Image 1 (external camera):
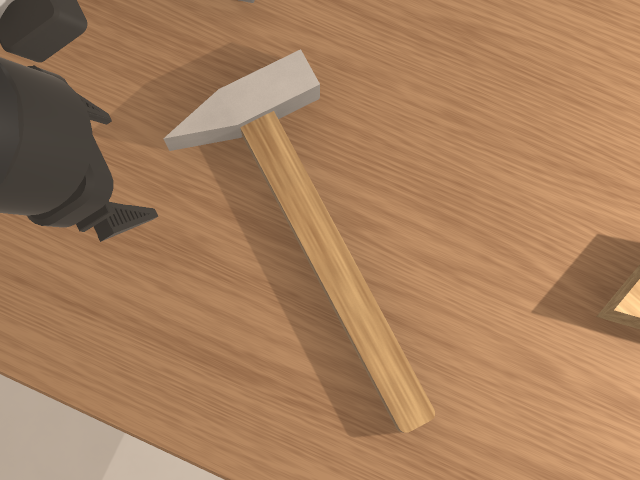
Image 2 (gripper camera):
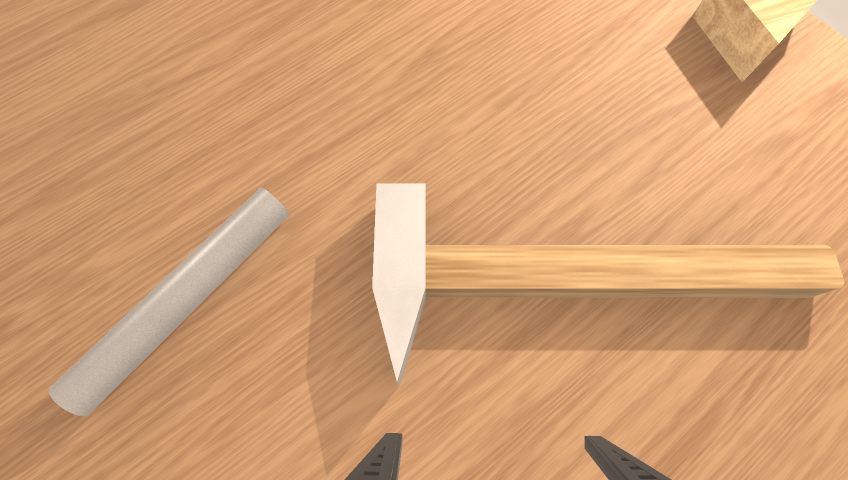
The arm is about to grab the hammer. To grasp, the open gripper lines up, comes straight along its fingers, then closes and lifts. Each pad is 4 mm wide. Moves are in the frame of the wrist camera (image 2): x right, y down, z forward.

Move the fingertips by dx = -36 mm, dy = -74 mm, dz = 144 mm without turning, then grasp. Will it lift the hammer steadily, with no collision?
Yes

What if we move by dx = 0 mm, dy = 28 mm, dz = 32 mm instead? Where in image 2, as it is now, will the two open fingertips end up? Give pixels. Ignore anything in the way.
[406, 476] and [557, 478]

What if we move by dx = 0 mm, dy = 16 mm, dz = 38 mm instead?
[406, 438] and [553, 440]

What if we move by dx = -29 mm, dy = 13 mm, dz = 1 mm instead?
[316, 475] and [496, 477]
